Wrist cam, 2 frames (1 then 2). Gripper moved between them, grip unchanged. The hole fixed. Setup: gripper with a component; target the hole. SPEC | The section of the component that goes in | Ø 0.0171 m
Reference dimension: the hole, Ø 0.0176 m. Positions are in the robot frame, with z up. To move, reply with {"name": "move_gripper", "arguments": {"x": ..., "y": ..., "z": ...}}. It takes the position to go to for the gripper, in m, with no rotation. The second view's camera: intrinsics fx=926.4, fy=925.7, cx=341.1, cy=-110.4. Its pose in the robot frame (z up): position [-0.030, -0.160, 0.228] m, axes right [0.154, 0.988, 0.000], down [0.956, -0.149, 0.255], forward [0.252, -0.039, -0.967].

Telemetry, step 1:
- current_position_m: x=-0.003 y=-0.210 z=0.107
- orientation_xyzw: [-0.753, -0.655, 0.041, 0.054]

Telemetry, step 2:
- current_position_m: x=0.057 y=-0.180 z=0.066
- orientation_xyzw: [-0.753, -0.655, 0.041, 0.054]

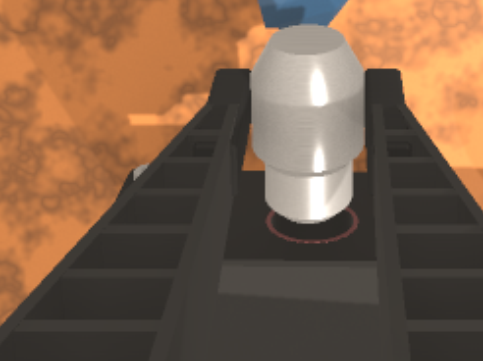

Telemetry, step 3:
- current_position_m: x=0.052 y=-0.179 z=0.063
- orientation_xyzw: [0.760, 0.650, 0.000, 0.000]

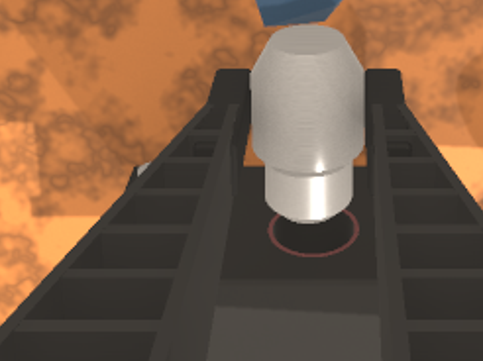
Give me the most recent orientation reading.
[0.760, 0.650, 0.000, 0.000]
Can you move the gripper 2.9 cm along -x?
{"name": "move_gripper", "arguments": {"x": 0.023, "y": -0.179, "z": 0.063}}
